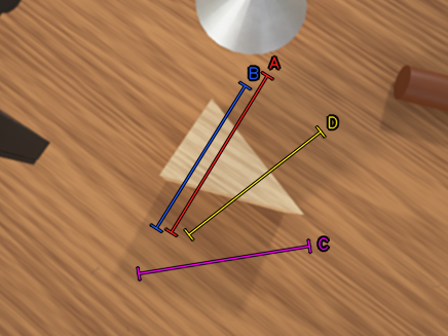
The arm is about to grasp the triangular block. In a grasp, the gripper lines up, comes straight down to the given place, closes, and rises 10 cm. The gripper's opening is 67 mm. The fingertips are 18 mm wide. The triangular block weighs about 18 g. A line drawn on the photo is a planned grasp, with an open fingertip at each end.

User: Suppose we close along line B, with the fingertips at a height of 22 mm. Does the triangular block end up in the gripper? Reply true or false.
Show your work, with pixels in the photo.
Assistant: Open fingertips: (156, 228) and (245, 85)
Way in: clear.
The fingers overlap it by 12 mm from their tips.
Width at the pads: 34 mm
Once gripped, the pads press on it head-on.
Weight: about 18 g
Center of mass: (221, 165), 11 mm horizontally from the middle of where it's gripped
The pads can hold that.
Answer: true
